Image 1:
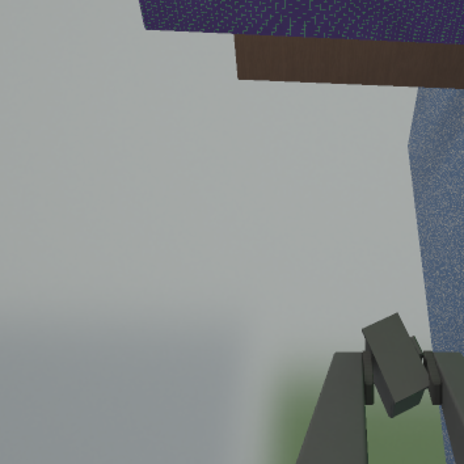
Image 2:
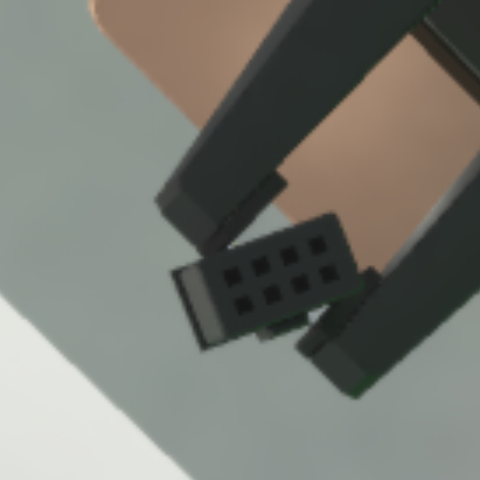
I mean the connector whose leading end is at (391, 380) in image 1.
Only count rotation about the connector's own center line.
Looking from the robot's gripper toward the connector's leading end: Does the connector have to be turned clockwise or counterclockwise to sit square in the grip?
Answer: clockwise
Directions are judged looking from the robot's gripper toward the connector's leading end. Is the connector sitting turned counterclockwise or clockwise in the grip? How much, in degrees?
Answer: 24° counterclockwise
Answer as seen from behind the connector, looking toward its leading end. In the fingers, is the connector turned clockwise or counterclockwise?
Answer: counterclockwise
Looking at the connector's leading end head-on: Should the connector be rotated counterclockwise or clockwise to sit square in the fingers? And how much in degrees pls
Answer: 24° counterclockwise
